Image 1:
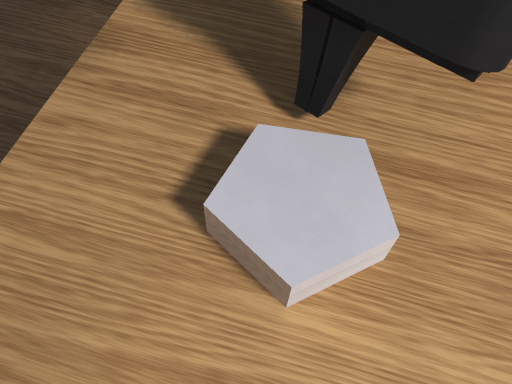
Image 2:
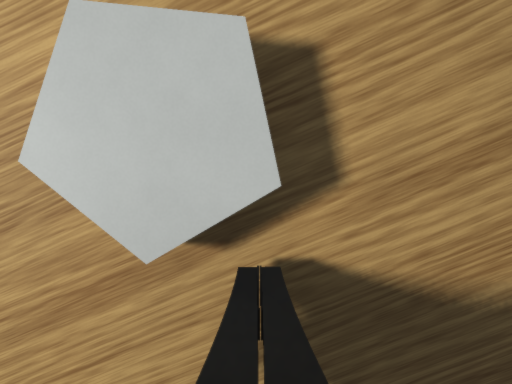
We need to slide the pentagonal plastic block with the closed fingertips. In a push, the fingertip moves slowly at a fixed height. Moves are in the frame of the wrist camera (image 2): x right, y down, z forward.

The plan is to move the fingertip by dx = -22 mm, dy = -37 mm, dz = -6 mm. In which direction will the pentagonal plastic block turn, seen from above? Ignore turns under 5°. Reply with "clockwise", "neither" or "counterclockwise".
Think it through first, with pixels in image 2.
The push goes from [259, 279] to [199, 182].
In image 2, it goes mostly up.
The center of mass is at [163, 131].
The push's line passes through the center of mass.
Pushing up, through the center of mass, slides it with almost no turn.
Answer: neither

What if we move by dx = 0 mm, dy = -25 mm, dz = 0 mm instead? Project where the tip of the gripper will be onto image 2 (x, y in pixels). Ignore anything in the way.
[259, 213]

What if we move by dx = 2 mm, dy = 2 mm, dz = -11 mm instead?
[266, 295]

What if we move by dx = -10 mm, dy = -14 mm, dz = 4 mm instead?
[233, 241]

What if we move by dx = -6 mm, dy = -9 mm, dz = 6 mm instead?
[243, 252]
